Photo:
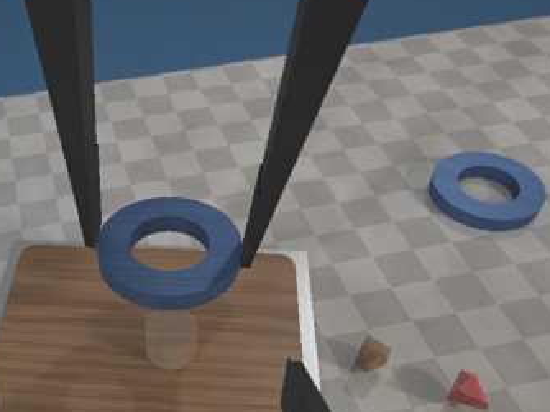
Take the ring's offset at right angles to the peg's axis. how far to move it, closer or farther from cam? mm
closer, 15.1 mm
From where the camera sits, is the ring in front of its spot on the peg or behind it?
behind
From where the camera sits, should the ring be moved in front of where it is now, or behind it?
in front
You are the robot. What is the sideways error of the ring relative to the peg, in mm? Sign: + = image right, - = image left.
-1.2 mm
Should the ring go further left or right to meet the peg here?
right
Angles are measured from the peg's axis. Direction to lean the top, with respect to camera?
Toward the camera.
